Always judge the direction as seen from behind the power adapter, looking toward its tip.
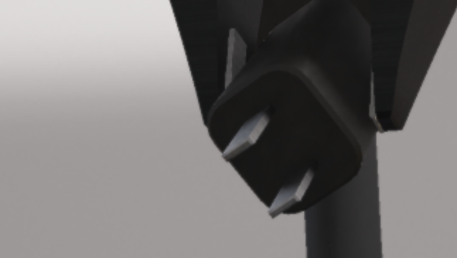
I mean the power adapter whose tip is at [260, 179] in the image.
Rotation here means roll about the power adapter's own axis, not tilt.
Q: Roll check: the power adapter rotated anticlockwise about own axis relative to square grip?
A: No
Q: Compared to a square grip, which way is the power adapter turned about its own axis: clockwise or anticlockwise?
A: Clockwise
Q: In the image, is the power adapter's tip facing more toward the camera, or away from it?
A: Toward
